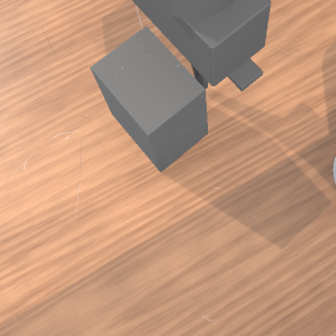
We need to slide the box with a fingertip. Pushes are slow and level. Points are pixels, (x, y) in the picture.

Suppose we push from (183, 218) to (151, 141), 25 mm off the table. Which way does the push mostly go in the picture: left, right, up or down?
up

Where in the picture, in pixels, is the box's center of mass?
(154, 103)

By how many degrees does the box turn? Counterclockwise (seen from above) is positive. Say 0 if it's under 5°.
-11
